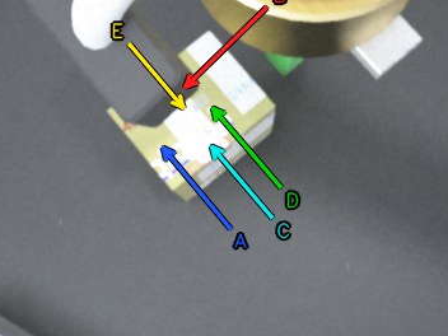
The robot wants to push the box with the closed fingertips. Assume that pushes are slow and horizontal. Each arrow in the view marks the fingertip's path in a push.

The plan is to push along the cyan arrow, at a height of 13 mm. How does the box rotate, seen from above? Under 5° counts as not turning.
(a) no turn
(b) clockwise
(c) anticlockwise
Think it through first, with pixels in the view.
The push goes from [271, 217] to [212, 146].
In the view, it goes mostly up.
The center of mass is at [197, 122]. Projected to the push's height, it's at [199, 128].
The push's line passes through the center of mass.
Pushing up, through the center of mass, slides it with almost no turn.
Answer: a
